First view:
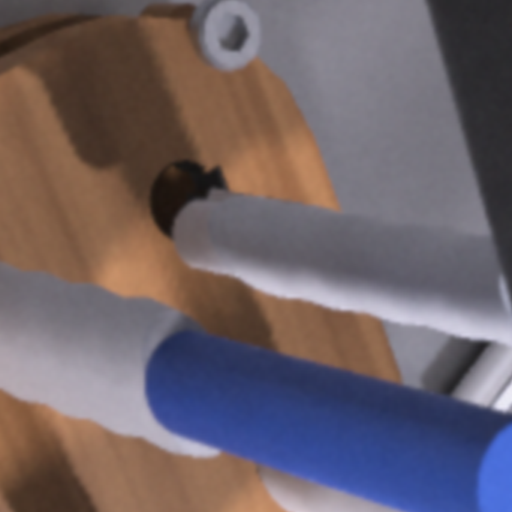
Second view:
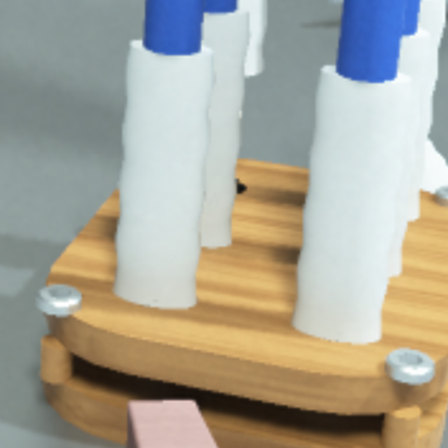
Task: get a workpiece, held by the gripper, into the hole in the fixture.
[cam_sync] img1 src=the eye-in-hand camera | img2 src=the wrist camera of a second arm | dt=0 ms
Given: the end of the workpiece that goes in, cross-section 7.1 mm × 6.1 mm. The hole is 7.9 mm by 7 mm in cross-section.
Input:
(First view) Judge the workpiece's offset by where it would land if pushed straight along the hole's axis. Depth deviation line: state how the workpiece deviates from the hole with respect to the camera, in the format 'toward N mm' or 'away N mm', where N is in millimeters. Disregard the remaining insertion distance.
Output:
toward 4.4 mm
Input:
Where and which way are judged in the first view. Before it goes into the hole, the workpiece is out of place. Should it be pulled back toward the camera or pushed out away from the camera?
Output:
Pushed out
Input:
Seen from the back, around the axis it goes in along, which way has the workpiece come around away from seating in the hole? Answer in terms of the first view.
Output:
Counterclockwise
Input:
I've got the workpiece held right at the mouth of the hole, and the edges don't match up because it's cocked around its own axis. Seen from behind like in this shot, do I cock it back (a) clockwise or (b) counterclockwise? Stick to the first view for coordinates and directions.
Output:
a
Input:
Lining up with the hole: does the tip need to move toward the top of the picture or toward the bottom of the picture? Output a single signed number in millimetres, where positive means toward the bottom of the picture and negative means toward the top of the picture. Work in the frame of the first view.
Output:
-2.6
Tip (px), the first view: (201, 233)
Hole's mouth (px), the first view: (185, 201)
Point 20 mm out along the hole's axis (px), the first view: (296, 220)
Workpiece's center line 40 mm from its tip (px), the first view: (460, 283)
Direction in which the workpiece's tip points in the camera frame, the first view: [-0.59, -0.25, 0.77]
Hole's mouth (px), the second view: (225, 186)
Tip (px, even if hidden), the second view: (222, 136)
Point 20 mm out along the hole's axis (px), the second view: (234, 83)
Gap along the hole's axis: 11.7 mm
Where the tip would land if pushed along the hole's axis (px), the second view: (217, 196)
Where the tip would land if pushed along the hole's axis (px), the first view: (140, 222)
